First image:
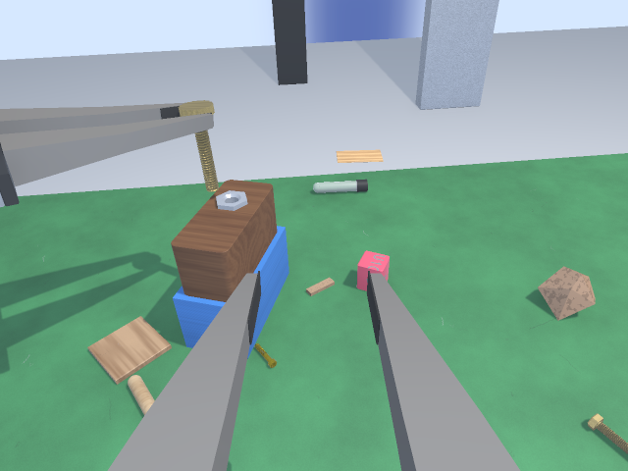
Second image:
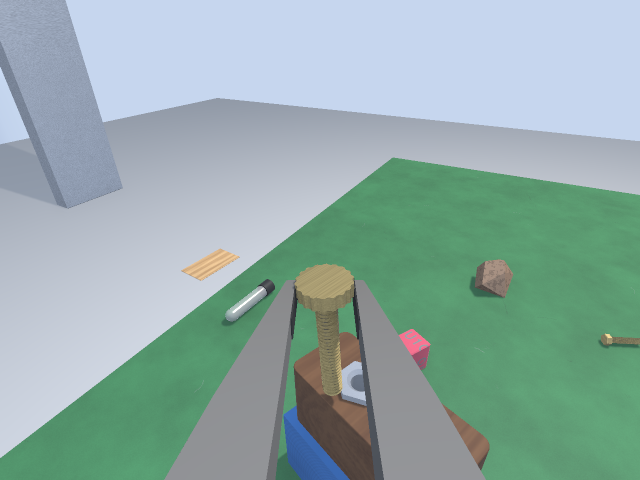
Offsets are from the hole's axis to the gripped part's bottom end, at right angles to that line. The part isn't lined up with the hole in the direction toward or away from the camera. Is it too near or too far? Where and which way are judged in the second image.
Too near

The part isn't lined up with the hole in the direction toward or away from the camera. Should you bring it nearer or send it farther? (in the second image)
Farther

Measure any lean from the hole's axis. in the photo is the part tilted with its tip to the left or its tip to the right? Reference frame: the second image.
right

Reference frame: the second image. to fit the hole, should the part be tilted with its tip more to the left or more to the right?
left

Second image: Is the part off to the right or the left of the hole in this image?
The left

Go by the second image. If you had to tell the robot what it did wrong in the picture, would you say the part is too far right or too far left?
I'd say it's too far left.

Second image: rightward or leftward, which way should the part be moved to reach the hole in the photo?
rightward
